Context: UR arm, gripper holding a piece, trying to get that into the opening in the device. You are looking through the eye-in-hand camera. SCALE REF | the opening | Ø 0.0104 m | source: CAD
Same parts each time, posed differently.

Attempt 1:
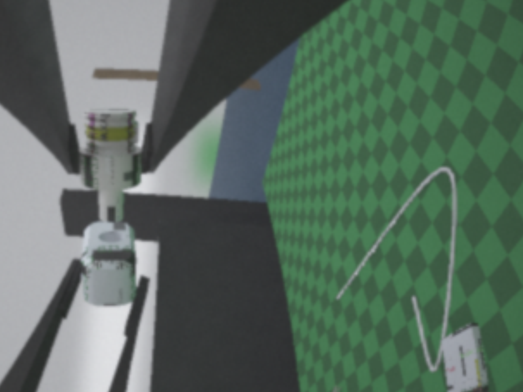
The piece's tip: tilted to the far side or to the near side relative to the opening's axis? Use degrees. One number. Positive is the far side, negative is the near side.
0
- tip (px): (111, 217)

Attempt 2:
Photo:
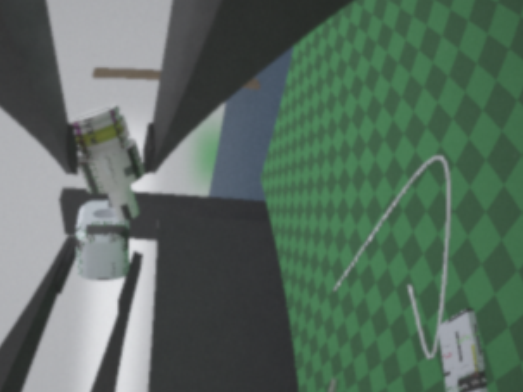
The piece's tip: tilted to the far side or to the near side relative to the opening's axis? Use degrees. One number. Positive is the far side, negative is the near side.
1
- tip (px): (128, 215)

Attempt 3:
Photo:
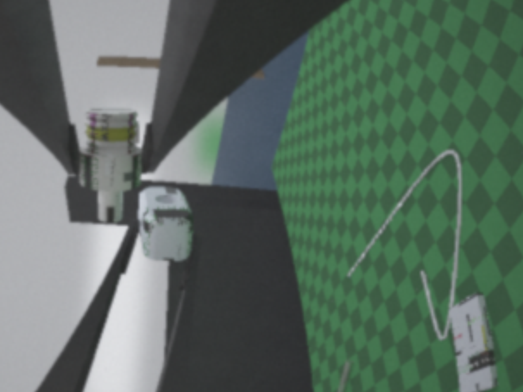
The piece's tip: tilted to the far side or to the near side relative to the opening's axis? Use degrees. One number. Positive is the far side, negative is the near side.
-1
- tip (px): (110, 217)

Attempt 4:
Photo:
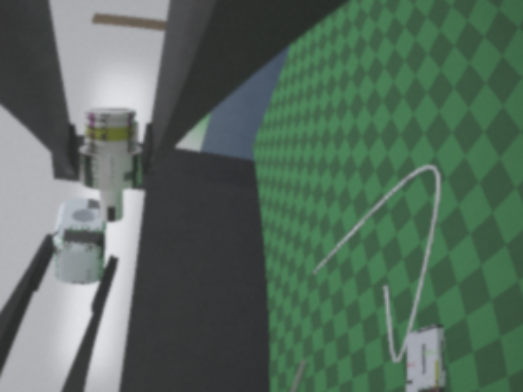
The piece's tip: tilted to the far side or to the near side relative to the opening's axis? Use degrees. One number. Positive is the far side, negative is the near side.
-8
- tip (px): (111, 217)

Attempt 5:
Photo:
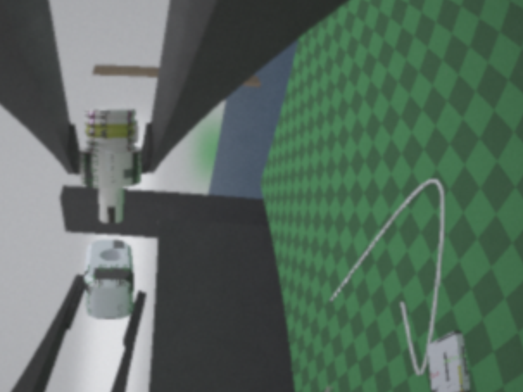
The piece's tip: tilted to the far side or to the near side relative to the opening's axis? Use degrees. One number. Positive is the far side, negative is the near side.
-6
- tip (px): (111, 219)

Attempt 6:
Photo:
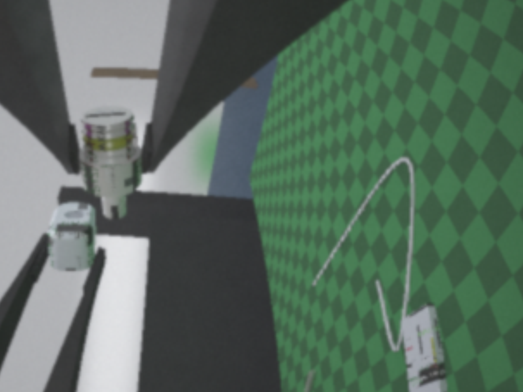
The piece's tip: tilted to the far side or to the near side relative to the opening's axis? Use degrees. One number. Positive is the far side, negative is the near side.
13
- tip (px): (114, 212)

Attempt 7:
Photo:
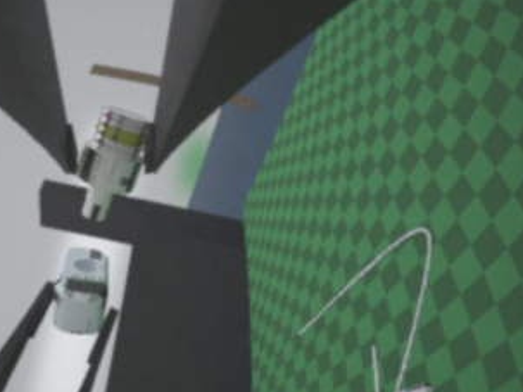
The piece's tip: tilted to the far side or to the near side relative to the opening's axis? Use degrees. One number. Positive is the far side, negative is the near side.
0
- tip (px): (93, 215)

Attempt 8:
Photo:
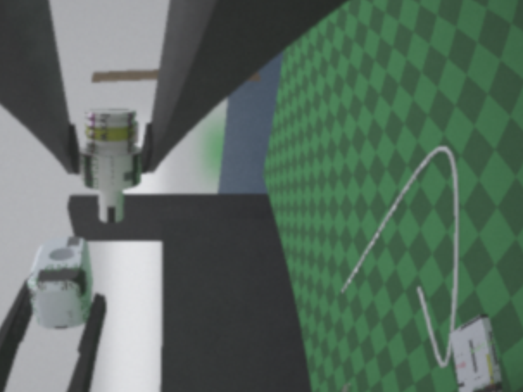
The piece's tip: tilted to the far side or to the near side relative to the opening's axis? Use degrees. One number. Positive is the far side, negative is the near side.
1
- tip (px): (111, 217)
